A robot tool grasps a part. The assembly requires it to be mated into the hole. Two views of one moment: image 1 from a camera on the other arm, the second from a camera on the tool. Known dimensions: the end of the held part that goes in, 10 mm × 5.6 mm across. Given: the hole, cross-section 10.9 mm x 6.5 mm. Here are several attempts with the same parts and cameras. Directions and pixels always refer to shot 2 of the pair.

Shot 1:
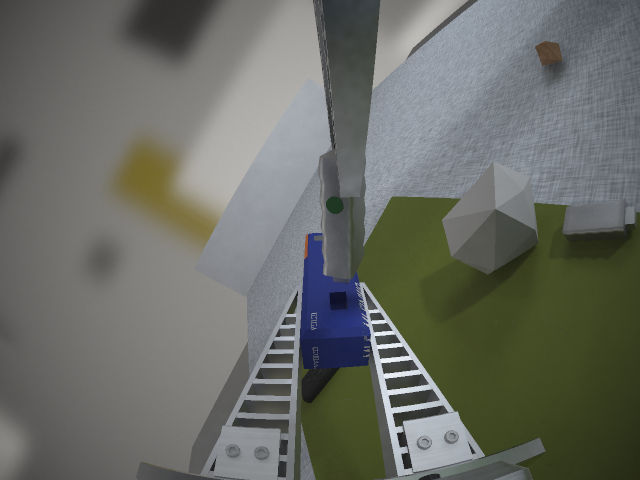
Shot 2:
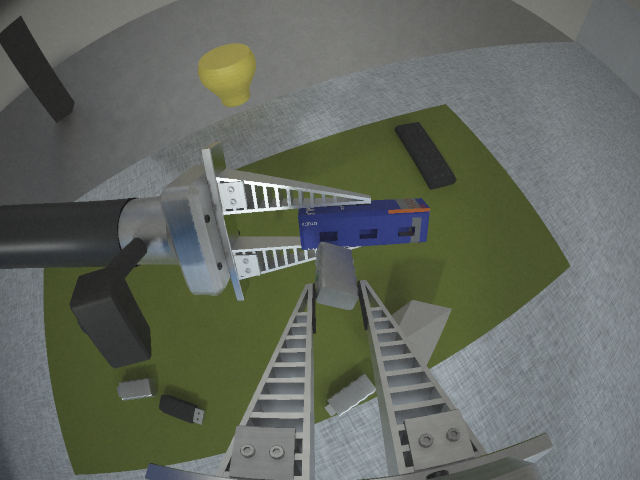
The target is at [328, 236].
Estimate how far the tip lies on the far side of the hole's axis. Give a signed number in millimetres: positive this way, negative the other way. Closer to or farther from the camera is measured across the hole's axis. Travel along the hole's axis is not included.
2.6
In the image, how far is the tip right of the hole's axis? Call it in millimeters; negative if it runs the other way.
2.0
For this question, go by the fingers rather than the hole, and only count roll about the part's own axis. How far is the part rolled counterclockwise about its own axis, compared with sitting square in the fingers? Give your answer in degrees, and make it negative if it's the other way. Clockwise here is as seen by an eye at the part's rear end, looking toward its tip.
-22
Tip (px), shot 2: [333, 248]
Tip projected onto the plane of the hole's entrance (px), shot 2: [332, 239]

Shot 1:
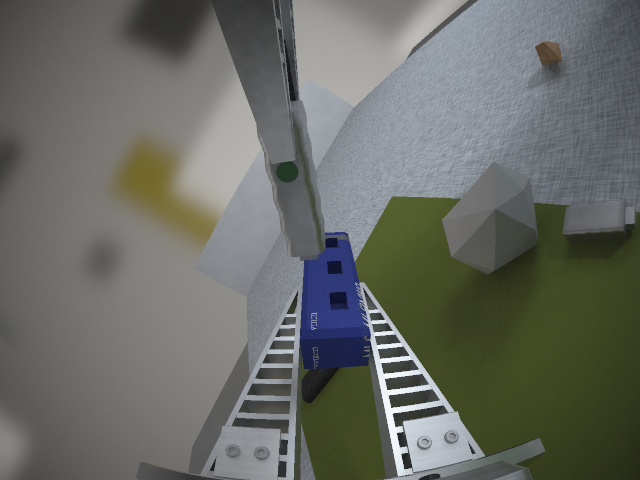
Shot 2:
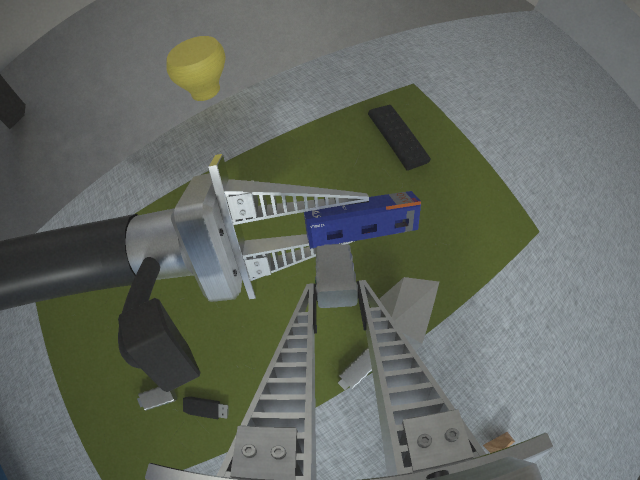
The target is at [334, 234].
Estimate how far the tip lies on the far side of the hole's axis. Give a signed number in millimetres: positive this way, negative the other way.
-10.3
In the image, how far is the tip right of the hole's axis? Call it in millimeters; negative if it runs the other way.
-4.0
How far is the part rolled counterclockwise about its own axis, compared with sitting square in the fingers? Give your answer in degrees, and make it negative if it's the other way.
0
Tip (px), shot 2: [332, 248]
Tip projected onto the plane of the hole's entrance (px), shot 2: [324, 224]

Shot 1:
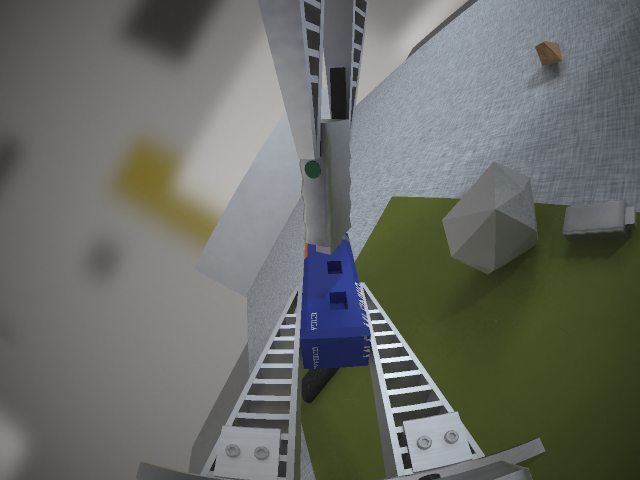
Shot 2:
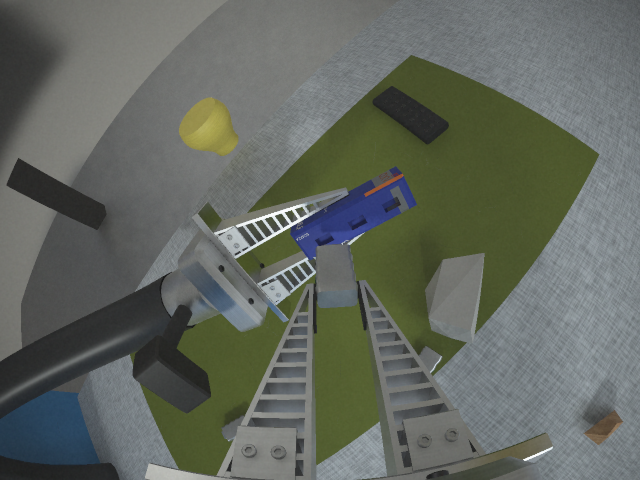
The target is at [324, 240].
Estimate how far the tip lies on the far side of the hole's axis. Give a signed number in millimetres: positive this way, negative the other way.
-5.3
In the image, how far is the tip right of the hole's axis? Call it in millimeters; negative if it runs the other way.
4.6
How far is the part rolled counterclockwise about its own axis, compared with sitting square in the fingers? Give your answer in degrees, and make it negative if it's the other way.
0
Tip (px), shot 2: [332, 248]
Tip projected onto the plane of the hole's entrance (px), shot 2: [331, 232]

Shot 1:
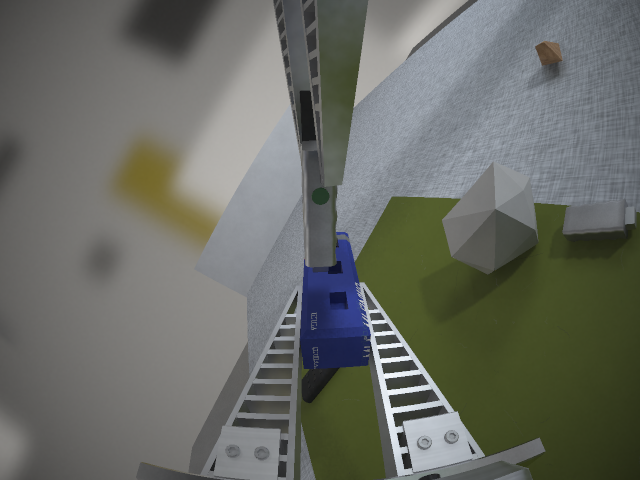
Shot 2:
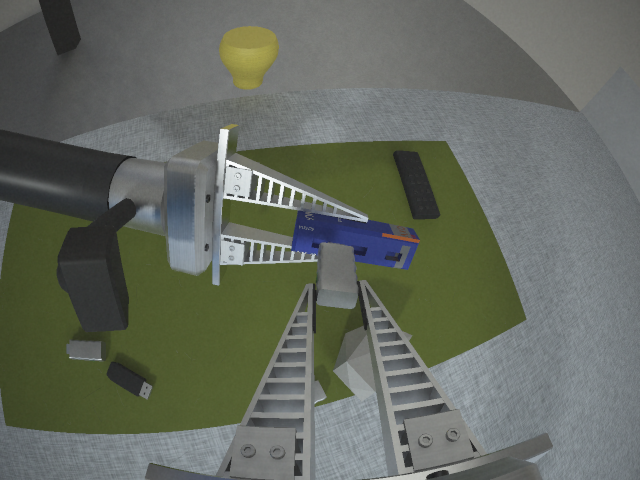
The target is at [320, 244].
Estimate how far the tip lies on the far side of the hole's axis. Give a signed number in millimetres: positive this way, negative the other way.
-4.4
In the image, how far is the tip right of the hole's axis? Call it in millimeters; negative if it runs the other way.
8.5
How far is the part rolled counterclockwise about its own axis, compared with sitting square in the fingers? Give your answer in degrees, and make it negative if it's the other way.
-12
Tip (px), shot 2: [335, 247]
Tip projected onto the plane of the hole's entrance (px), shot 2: [334, 237]
